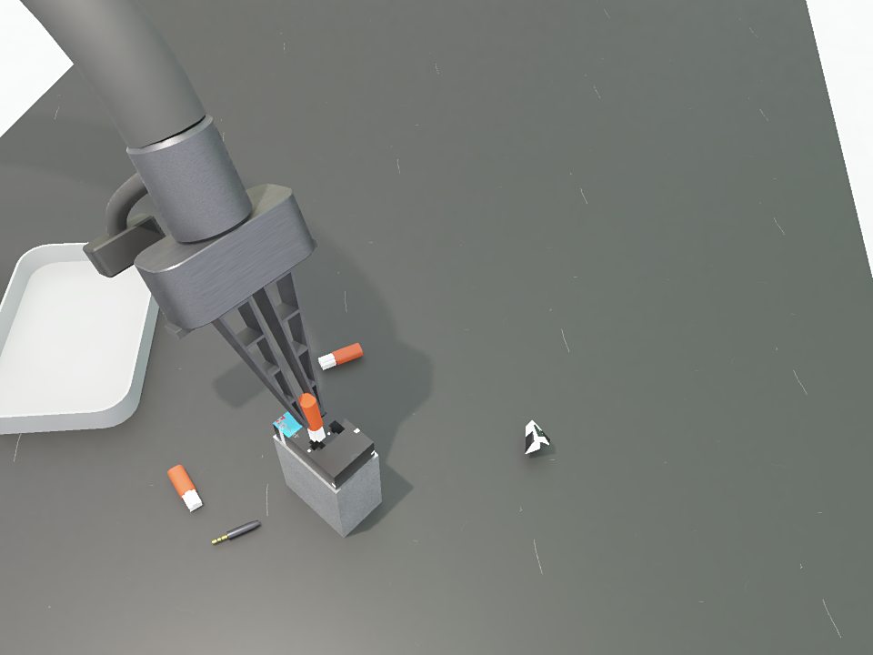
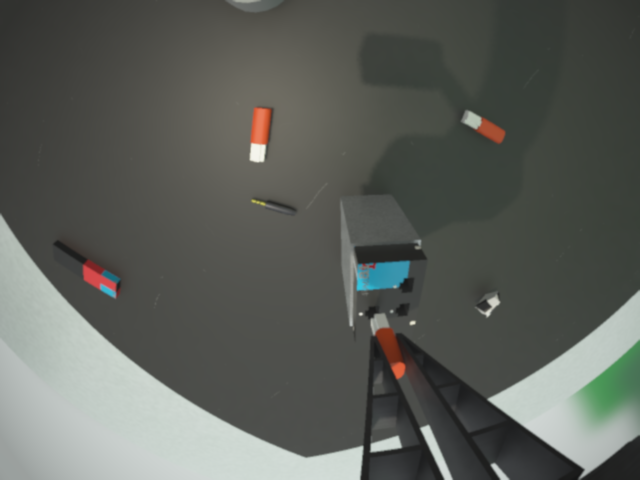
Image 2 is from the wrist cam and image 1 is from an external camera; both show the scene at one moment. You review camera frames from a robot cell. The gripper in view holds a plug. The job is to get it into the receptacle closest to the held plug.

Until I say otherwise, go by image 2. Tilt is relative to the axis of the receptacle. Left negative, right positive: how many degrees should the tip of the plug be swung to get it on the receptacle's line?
2°
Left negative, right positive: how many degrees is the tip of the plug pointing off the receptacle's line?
-2°
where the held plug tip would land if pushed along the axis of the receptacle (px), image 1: (318, 441)
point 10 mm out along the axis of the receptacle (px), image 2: (376, 323)
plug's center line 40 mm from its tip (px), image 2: (392, 365)
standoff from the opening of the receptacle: 9 mm
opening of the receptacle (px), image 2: (373, 312)
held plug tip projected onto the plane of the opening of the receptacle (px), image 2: (377, 311)
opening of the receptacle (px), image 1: (317, 443)
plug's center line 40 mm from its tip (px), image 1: (307, 404)
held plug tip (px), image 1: (317, 435)
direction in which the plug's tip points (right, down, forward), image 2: [-0.04, -0.37, 0.93]
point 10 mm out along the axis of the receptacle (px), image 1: (316, 437)
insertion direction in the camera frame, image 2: [-0.05, -0.48, 0.87]
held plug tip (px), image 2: (379, 320)
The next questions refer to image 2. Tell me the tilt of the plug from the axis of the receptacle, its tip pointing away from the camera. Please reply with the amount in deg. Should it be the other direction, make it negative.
7
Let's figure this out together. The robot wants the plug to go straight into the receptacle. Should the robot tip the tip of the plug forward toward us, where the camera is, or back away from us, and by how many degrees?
Forward toward us, 7 degrees.
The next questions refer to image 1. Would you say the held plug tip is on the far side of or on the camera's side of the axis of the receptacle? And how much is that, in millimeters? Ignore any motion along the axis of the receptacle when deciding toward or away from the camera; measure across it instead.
far side, 2 mm
